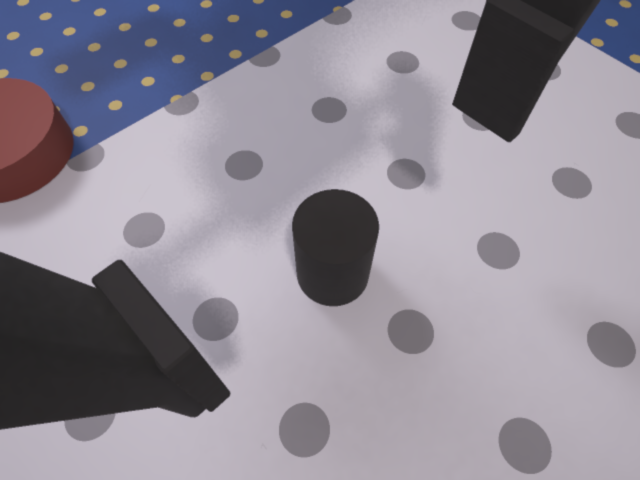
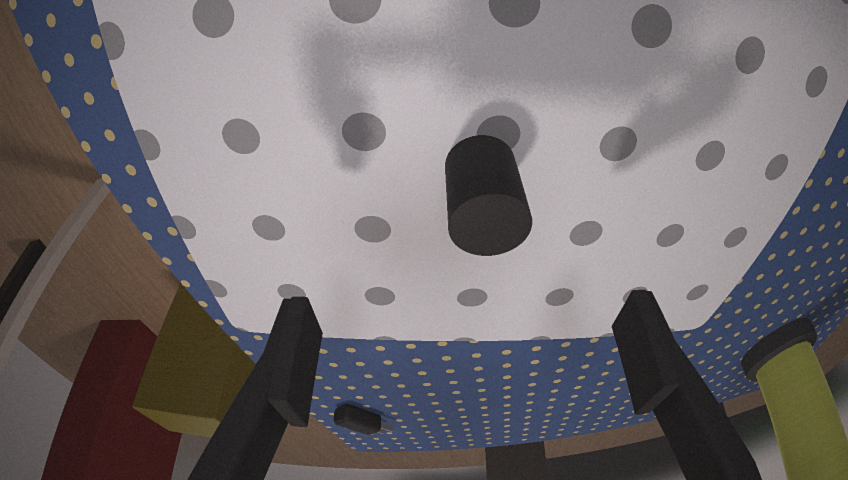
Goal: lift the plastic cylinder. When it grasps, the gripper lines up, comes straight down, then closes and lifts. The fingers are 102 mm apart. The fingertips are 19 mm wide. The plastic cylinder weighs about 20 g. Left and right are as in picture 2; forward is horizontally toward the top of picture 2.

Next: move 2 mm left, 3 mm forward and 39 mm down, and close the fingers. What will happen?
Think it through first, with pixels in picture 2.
Open fingertips: (327, 227) and (588, 224)
Their height above the table: 22 mm
Way in: clear.
The fingers overlap it by 14 mm from their tips.
Width at the pads: 27 mm
Once gripped, the pads press on it about 10° from head-on.
Weight: about 20 g
Center of mass: (485, 193), 9 mm horizontally from the middle of where it's gripped
The pads can hold that.
Answer: It's held firmly, and lifts cleanly.

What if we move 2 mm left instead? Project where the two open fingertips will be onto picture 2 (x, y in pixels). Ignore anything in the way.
(309, 315) and (614, 309)

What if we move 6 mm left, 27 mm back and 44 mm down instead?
(333, 268) and (558, 264)
